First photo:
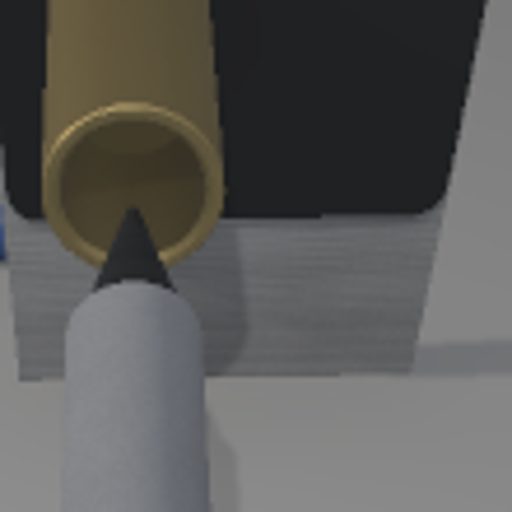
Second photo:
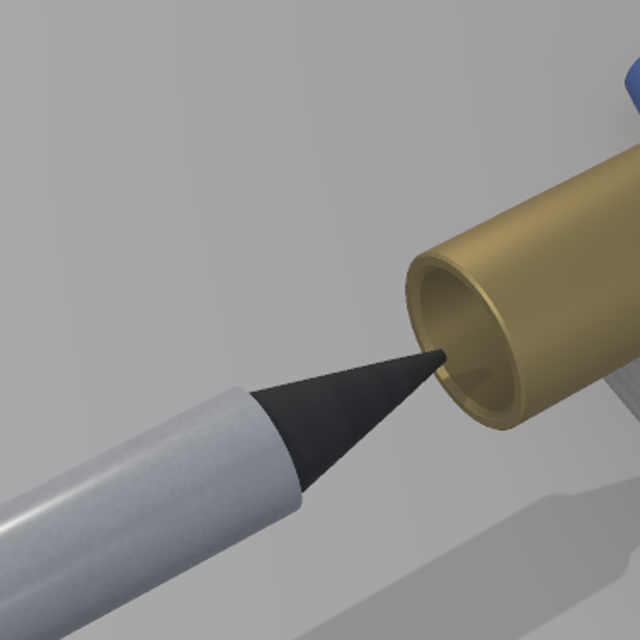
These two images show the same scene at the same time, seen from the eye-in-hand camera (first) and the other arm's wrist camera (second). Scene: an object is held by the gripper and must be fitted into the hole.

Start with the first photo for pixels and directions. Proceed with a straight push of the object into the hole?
Yes. It's lined up and straight, so guide it straight in.
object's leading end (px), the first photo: (132, 211)
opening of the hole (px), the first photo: (132, 196)
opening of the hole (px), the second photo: (460, 343)
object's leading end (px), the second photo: (443, 355)
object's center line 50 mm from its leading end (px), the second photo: (110, 529)
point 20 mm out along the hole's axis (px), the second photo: (335, 410)
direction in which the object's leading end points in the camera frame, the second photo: [0.85, -0.44, 0.28]
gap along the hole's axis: 2.7 mm
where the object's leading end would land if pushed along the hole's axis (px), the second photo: (459, 346)
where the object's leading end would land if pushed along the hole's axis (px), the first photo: (132, 200)
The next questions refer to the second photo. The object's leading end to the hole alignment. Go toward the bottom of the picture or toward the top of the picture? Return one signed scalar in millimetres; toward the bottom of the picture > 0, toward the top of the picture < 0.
-0.2
